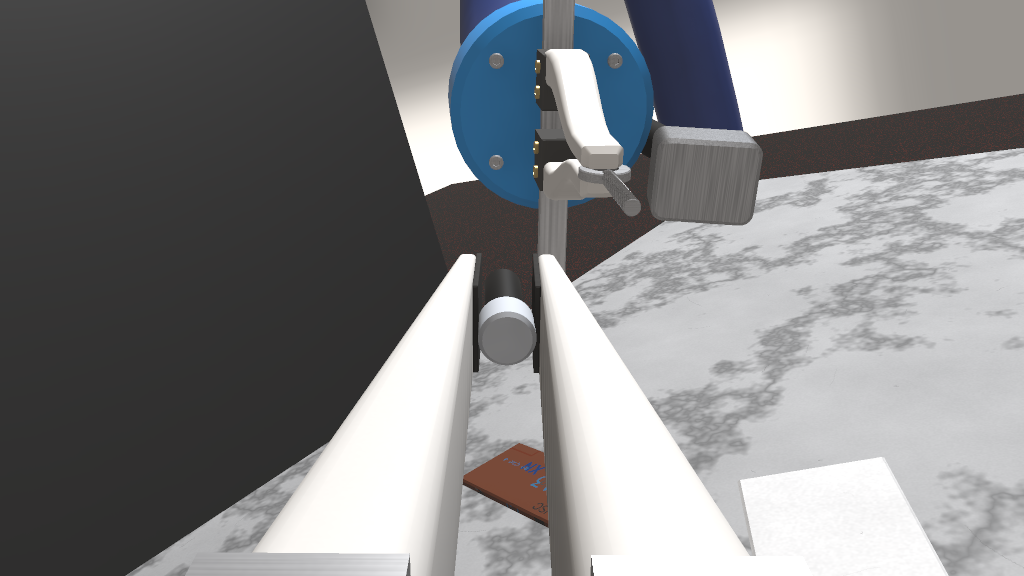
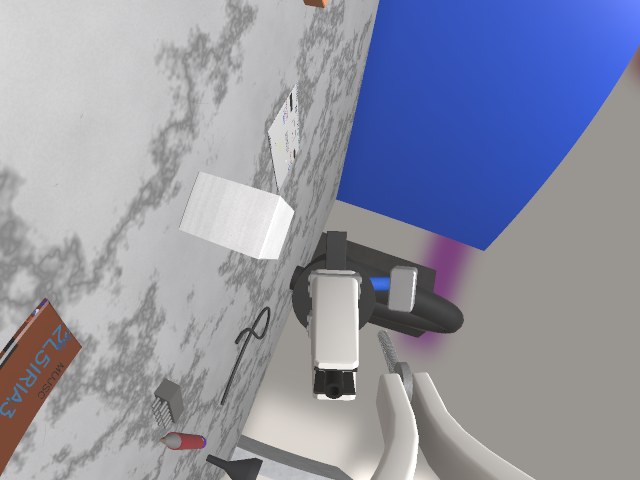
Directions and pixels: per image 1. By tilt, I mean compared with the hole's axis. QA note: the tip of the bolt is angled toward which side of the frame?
Right

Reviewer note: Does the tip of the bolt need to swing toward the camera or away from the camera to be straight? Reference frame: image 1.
The tip needs to swing 2° toward the camera.

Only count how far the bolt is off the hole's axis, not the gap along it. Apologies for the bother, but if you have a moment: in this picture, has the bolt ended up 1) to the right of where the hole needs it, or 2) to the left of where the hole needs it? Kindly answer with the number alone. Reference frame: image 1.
1

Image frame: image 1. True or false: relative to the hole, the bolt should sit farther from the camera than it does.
True

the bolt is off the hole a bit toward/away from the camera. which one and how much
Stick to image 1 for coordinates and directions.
toward, 5 mm
